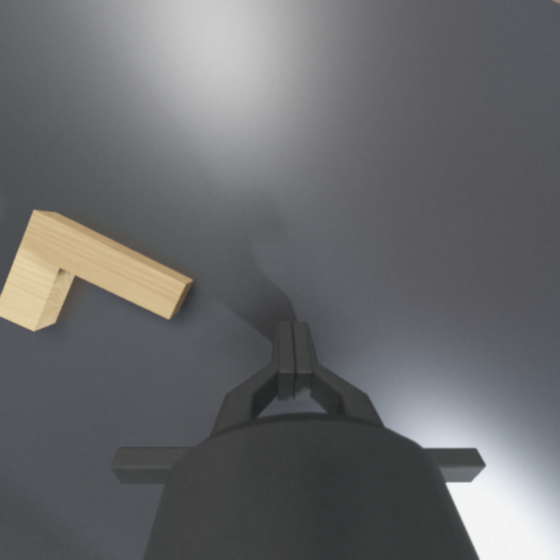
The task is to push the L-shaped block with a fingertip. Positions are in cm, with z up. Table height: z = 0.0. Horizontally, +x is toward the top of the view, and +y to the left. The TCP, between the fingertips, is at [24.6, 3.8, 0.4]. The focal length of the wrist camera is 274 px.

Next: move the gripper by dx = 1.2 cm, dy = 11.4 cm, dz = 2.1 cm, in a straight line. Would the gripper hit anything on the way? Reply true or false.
false

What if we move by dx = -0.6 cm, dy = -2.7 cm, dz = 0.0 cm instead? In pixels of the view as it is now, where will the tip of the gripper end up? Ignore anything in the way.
[344, 345]

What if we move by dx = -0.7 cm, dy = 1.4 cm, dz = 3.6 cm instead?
[259, 386]
